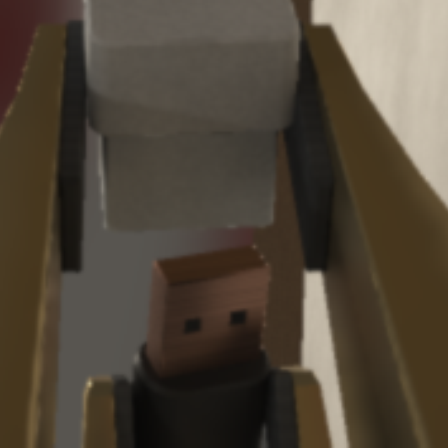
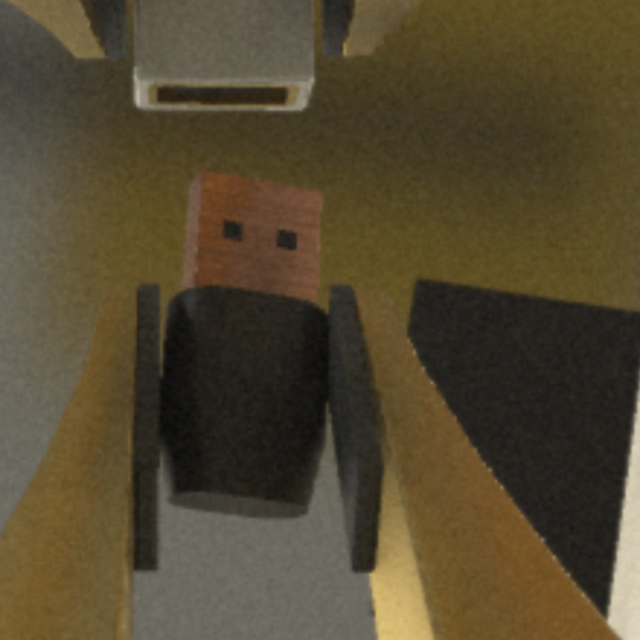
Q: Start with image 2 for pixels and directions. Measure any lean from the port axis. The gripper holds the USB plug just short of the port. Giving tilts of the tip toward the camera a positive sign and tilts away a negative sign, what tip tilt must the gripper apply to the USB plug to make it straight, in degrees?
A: +6.8°
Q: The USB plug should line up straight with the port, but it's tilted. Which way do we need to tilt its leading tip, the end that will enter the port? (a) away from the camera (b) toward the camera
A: b
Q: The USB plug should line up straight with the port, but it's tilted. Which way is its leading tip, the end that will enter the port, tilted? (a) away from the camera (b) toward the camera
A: a
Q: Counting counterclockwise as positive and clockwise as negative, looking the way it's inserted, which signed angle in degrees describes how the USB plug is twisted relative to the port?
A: -15.4°
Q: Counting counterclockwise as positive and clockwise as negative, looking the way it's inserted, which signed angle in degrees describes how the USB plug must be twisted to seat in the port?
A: 15.4°
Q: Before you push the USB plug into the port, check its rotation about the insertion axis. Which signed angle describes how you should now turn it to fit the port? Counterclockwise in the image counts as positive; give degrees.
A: +15.4°
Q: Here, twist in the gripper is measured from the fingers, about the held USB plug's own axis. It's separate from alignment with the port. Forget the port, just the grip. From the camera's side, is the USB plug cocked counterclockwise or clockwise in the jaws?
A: clockwise
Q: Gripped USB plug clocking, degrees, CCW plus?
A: -15.6°
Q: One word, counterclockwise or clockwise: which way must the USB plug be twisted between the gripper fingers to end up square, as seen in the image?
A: counterclockwise
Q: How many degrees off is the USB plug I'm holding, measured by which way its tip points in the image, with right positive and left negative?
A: 3.6°
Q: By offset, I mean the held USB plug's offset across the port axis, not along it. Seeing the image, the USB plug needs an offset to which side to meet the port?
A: The left
